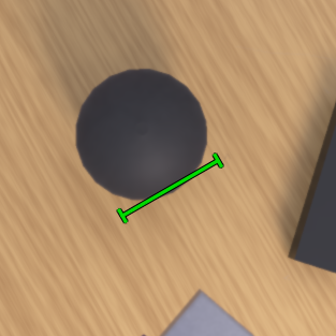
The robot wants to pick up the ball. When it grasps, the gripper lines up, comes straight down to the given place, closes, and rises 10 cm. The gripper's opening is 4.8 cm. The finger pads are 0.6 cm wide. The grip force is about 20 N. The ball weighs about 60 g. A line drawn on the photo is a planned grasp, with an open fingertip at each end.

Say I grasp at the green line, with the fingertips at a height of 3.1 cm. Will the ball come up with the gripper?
No.
